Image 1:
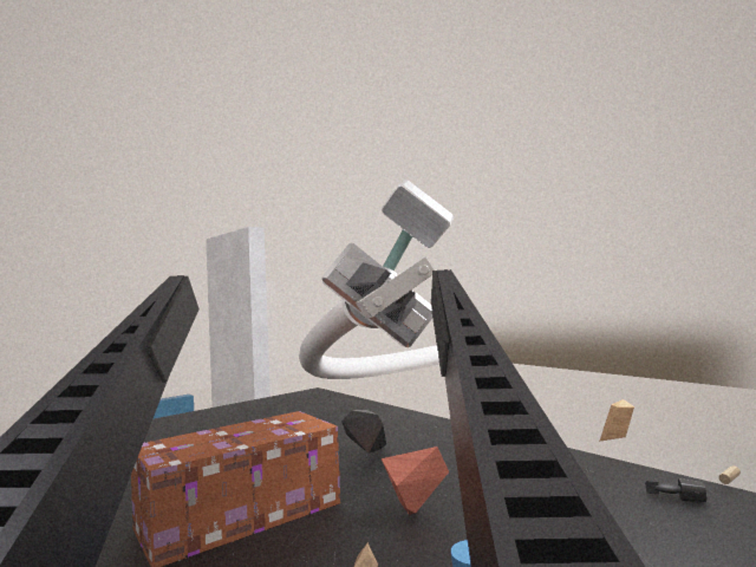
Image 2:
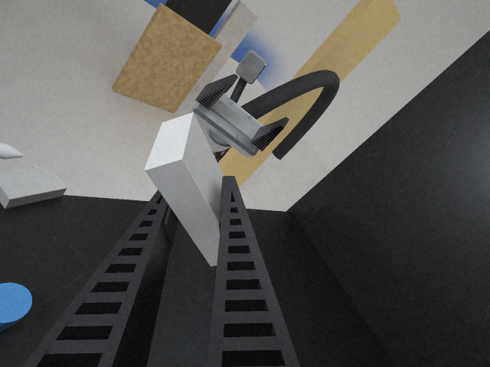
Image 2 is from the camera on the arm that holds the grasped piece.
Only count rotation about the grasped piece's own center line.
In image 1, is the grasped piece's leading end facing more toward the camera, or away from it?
Toward

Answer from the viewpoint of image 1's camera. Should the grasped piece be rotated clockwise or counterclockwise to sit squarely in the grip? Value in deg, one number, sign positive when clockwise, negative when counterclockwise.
-17

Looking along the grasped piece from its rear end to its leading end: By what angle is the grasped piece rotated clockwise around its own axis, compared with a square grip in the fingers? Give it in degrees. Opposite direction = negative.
-17
